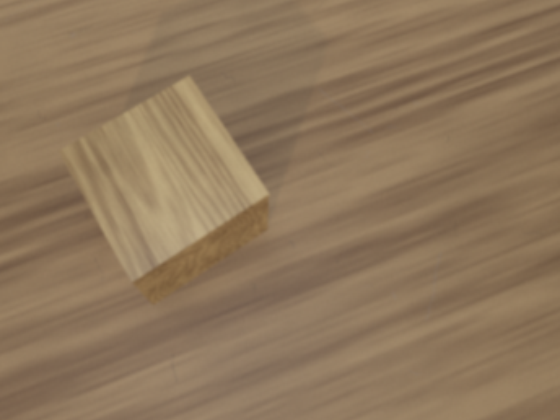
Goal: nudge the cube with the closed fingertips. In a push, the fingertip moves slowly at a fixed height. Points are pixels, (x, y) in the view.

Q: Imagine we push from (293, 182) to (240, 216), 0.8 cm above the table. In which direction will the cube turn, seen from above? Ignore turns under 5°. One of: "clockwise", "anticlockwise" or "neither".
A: clockwise
